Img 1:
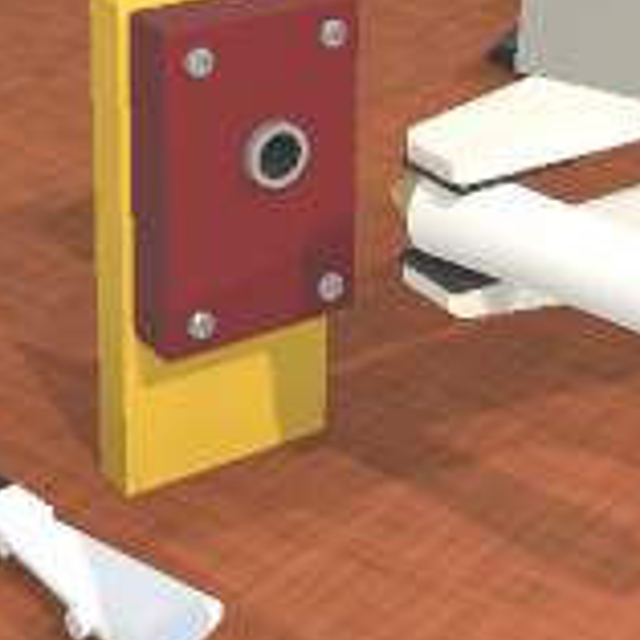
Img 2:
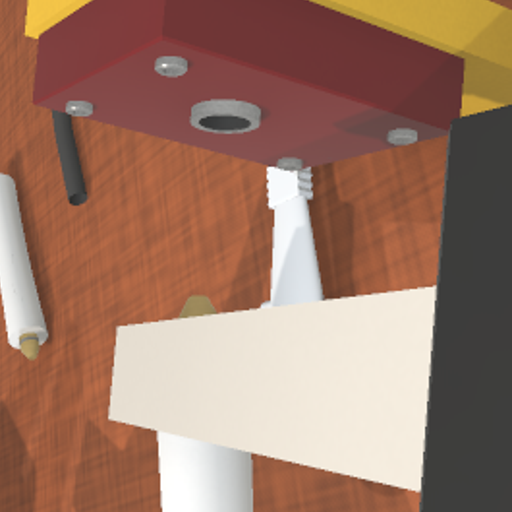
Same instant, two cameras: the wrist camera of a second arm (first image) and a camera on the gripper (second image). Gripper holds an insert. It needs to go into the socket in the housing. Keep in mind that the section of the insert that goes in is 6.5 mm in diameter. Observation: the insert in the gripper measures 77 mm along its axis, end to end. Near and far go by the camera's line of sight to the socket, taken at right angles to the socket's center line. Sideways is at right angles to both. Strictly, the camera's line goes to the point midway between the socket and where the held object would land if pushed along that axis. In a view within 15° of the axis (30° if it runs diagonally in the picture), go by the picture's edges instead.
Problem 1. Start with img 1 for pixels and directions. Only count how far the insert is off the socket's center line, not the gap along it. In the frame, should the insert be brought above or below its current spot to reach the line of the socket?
Below
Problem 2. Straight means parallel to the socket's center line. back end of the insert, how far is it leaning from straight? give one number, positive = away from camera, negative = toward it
+10°
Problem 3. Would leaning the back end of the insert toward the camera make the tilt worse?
No
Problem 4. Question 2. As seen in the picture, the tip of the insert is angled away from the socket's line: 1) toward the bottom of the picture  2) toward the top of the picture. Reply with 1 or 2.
1
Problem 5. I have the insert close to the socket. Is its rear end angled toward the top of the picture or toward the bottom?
Top
